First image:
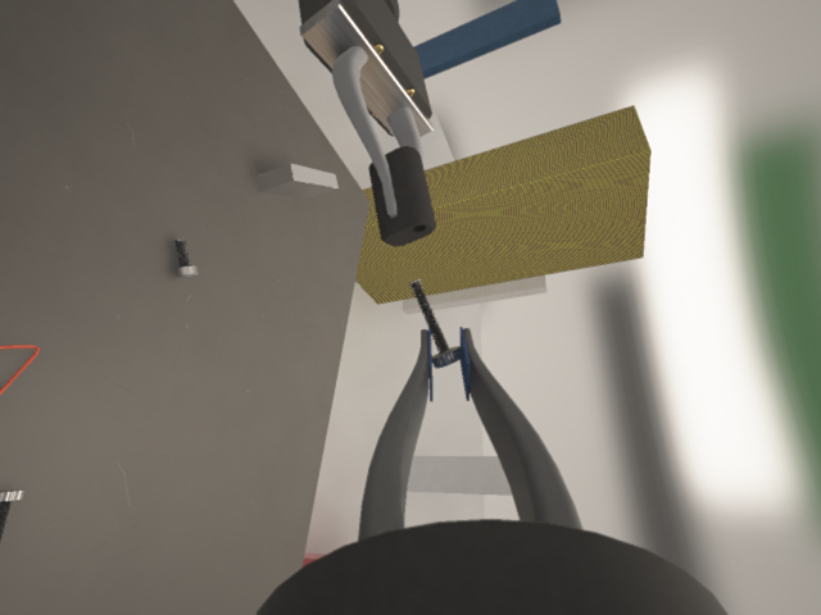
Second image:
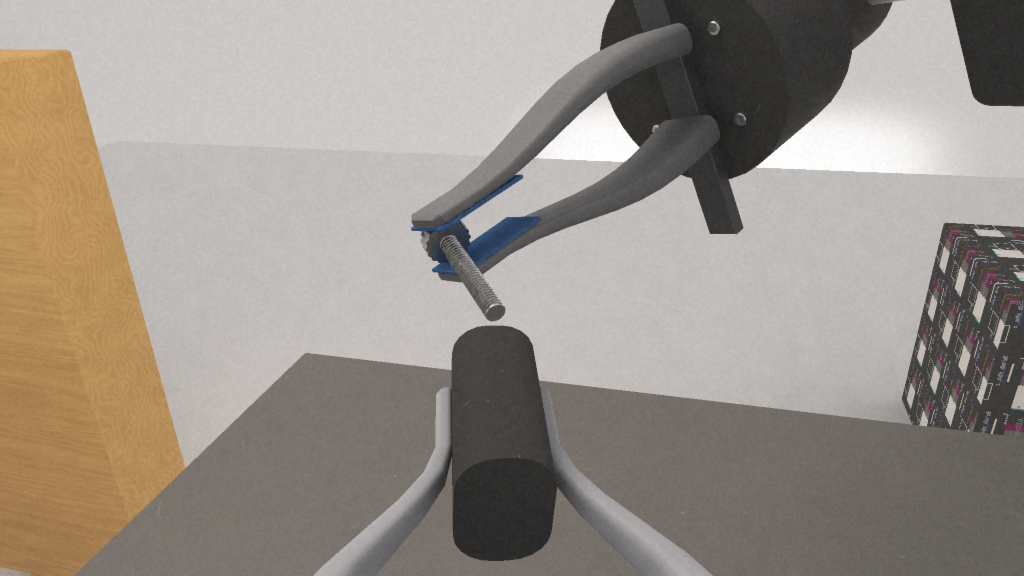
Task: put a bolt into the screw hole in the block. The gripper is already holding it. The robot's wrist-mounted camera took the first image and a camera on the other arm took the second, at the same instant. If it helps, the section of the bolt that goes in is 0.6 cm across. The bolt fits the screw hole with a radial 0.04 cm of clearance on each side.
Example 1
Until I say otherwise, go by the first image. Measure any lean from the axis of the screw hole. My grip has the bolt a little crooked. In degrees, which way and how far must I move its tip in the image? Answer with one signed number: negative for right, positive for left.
-12°
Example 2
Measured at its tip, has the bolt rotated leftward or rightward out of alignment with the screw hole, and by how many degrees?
Leftward, 12°
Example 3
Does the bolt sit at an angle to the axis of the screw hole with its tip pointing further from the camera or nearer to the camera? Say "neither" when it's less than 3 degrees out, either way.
Nearer
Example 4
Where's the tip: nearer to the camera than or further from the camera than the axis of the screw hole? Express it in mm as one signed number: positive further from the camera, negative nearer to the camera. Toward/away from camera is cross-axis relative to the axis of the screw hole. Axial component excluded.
+2.5
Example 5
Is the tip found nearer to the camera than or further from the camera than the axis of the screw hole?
Further
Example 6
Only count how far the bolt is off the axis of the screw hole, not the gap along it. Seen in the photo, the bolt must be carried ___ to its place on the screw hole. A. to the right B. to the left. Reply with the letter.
A
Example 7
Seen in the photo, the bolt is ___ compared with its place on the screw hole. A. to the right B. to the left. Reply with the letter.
B
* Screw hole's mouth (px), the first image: (419, 228)
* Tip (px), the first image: (414, 281)
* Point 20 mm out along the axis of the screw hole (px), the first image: (427, 267)
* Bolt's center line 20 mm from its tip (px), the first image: (431, 321)
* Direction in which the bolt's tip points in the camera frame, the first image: [-0.40, -0.92, 0.01]
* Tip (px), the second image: (496, 313)
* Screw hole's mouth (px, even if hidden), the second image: (501, 345)
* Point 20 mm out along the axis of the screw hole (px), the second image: (496, 297)
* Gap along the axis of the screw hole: 24.4 mm
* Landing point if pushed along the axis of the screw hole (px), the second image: (502, 371)
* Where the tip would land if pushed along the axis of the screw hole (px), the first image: (404, 234)
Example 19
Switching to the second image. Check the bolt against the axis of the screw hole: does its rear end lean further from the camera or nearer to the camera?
Nearer
